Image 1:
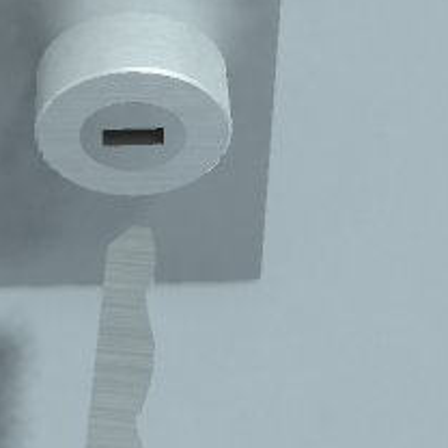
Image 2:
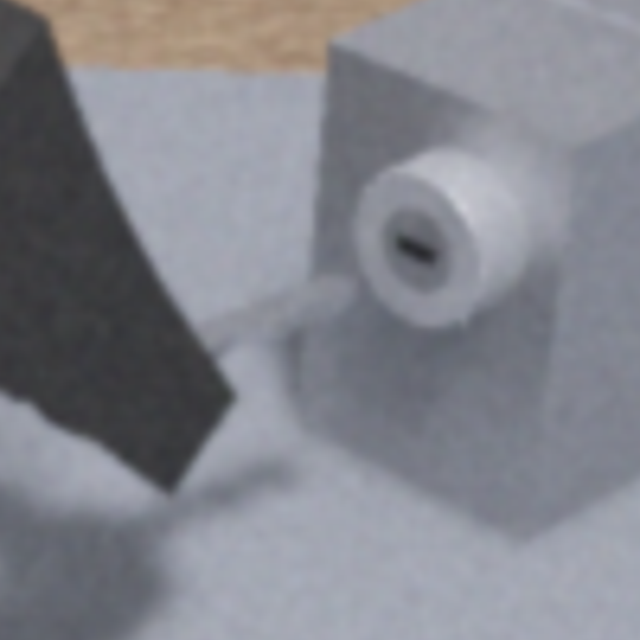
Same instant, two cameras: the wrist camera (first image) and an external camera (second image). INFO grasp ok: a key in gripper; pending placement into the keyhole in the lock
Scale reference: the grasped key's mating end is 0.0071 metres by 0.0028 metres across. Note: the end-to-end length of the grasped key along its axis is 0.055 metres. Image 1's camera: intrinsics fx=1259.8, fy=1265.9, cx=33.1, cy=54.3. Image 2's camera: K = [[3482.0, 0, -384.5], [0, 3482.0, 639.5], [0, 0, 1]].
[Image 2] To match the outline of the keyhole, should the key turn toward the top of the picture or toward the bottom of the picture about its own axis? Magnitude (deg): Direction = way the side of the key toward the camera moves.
2 degrees up
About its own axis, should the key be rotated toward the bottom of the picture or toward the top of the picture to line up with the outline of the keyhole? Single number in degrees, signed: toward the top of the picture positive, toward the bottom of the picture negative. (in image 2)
2
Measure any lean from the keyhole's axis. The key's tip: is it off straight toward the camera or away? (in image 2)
Toward, by 4°.
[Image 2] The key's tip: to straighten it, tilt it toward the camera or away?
Away, by 4°.
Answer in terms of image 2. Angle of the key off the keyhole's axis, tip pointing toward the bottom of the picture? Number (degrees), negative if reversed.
4
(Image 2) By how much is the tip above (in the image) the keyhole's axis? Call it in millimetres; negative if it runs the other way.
-0.9
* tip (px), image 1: [140, 233]
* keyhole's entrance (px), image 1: [132, 136]
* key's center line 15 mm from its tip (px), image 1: [130, 348]
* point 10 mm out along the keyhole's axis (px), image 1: [134, 202]
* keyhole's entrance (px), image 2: [416, 250]
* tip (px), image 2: [353, 288]
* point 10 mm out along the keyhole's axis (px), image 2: [369, 273]
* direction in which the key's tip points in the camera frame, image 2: [0.84, -0.34, 0.42]
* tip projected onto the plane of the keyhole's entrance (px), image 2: [419, 256]
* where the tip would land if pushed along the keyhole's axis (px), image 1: [137, 140]
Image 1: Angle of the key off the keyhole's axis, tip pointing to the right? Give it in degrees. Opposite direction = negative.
6
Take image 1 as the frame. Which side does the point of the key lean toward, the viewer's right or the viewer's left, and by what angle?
The viewer's right, 6°
